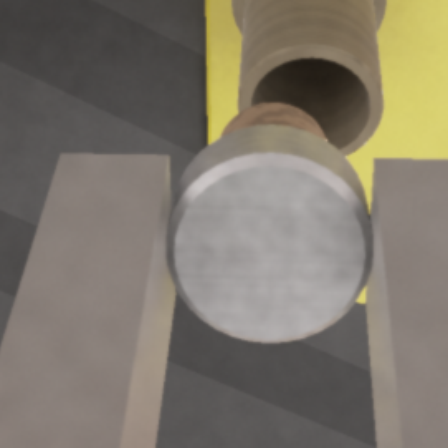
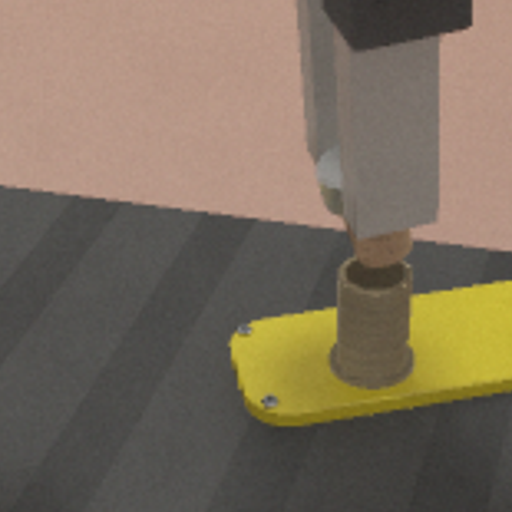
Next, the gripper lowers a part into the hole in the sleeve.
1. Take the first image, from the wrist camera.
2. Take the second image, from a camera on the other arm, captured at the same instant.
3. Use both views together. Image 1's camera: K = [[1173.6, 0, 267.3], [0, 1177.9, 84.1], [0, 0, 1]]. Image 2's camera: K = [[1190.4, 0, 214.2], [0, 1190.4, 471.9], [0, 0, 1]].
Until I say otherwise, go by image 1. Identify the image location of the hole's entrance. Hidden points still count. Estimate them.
(310, 108)
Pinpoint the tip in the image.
(272, 156)
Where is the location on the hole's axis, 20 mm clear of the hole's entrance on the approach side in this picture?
(312, 207)
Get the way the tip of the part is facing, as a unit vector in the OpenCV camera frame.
[0.01, -0.31, 0.95]
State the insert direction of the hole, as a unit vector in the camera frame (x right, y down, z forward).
[0.02, -0.56, 0.83]
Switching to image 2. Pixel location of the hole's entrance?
(375, 272)
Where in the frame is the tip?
(384, 249)
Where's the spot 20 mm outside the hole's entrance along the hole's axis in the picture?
(378, 203)
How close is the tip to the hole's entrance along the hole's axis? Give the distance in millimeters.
9.8 mm
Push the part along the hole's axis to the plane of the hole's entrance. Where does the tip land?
(382, 282)
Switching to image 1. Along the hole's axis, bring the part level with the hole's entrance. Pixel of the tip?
(273, 110)
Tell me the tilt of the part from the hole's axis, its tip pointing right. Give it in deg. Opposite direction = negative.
0
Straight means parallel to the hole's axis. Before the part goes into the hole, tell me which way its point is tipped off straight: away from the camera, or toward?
Away
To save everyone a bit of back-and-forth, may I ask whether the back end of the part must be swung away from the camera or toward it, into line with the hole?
Away
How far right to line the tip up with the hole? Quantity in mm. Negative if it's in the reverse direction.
4.8
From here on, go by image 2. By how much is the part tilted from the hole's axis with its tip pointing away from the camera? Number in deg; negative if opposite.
5
